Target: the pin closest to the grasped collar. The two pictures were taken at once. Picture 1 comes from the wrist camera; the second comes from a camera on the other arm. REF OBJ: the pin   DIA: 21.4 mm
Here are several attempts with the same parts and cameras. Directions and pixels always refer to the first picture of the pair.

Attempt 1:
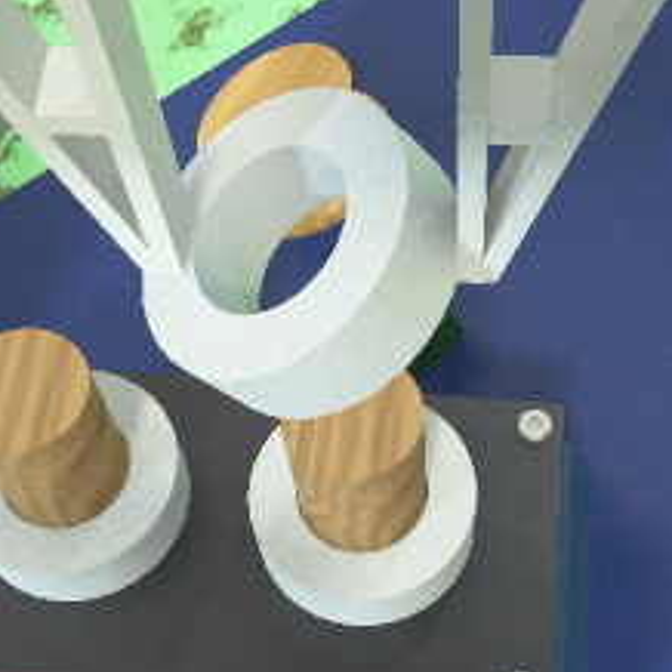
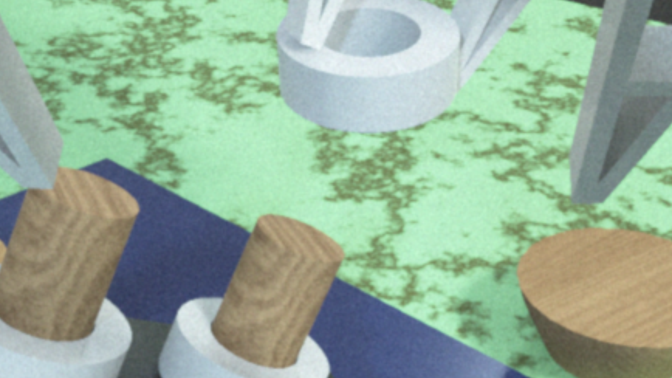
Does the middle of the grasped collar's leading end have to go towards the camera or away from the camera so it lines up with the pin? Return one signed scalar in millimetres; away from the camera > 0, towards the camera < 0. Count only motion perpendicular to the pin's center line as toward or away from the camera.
0.0

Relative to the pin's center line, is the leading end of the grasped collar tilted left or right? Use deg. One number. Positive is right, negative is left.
30

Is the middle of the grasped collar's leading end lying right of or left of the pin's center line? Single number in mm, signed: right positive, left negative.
-0.2

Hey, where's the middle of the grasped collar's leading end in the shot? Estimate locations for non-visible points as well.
(330, 275)

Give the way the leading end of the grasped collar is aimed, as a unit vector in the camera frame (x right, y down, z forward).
[0.51, 0.38, 0.77]

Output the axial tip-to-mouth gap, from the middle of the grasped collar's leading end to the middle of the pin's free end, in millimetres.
37.7 mm

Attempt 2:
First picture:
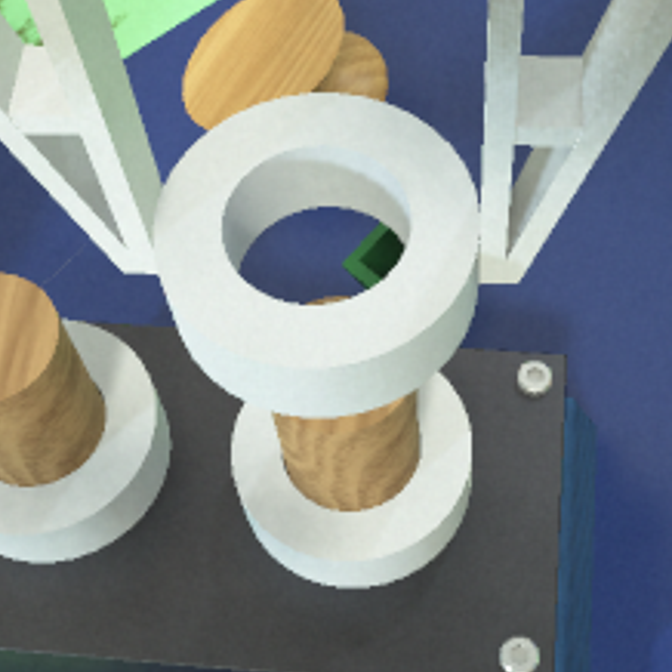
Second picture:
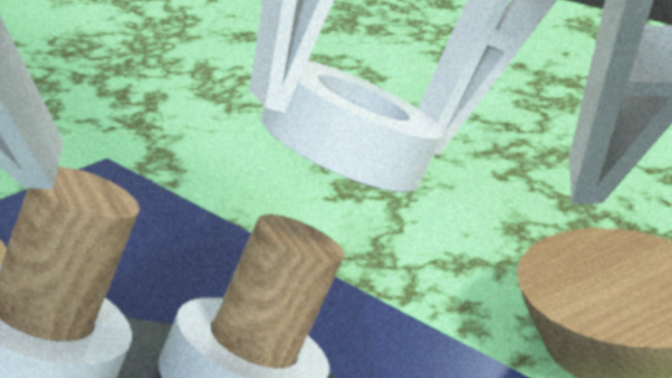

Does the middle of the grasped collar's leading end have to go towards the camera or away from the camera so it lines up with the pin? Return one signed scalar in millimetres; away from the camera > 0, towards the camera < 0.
0.0

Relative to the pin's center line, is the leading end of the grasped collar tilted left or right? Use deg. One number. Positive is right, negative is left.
0

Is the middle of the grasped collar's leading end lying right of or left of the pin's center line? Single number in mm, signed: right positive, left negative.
0.0

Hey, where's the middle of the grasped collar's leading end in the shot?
(325, 280)

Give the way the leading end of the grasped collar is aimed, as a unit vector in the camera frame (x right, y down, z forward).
[0.02, 0.48, 0.88]

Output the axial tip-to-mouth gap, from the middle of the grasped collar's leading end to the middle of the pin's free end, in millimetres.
22.1 mm
